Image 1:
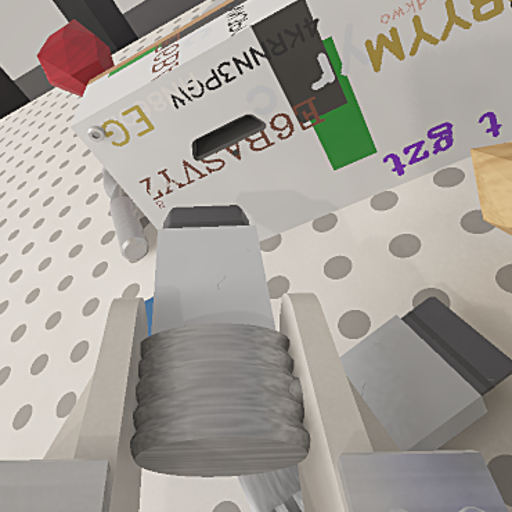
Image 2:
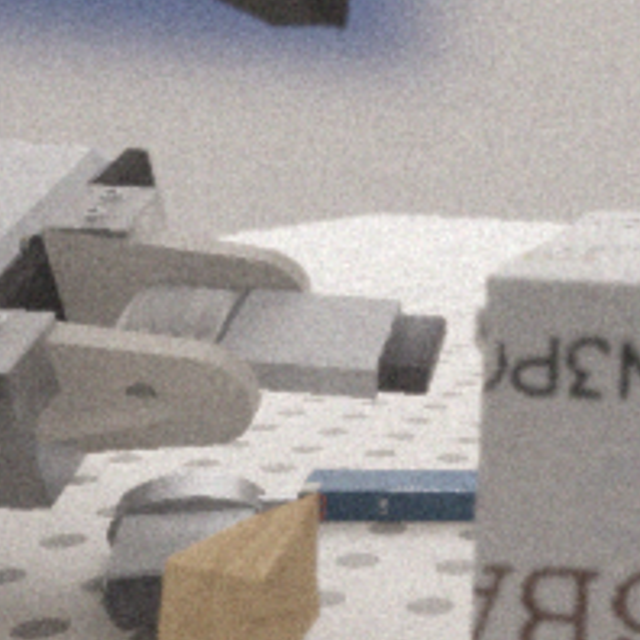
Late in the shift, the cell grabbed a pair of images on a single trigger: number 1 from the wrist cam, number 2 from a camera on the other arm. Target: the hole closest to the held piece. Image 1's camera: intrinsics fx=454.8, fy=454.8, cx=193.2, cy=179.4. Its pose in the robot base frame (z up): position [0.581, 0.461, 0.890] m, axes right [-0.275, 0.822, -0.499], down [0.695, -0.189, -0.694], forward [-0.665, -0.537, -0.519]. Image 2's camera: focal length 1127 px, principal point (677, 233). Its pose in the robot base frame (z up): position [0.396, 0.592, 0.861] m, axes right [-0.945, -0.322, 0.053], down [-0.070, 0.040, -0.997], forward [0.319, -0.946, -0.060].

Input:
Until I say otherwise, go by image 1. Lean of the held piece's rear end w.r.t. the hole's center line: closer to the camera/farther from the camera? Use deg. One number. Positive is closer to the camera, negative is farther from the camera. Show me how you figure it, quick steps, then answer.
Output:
If it were straight, the held piece would be seen about 41° from end-on
It's seen about 39° from end-on
Its rear end leans 41 - 39 = 2° closer to the camera, so its leading end points farther from the camera
=> +2
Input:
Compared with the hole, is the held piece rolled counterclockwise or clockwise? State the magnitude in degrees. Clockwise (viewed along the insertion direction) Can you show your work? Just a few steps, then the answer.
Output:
Across its leading end, its midline runs from (166, 214) to (244, 211)
Matched to the hole, that would run from (172, 228) to (240, 197)
So it's rolled about 28° clockwise
=> 28 deg clockwise
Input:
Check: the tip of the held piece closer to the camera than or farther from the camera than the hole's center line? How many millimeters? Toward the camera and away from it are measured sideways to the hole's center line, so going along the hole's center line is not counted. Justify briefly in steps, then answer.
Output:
Image 1: leading end at (205, 213), hole at (225, 136)
Image 2: leading end at (438, 351), hole at (575, 355)
Let g be the gap along the axis, d the offset away from image 1's camera, and s the offset to the right in image 1
s ≈ -7.3 mm
In image 1 it looks 18.8 mm out along the axis: 0.52 g + 0.85 d + 0.04 s = 18.8
In image 2 it looks 26.6 mm out along the axis: 1.0 g - 0.04 d + 0.06 s = 26.6
Solving: g = 27.3 mm, d = 5.8 mm
=> 5.8 mm farther
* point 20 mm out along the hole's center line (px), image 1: (230, 176)
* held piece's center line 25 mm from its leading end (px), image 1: (210, 288)
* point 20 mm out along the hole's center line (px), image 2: (468, 349)
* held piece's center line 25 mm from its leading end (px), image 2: (309, 341)
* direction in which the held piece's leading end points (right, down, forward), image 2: [1.00, 0.08, 0.03]
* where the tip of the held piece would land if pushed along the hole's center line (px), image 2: (578, 358)
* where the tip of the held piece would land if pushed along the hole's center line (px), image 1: (202, 154)
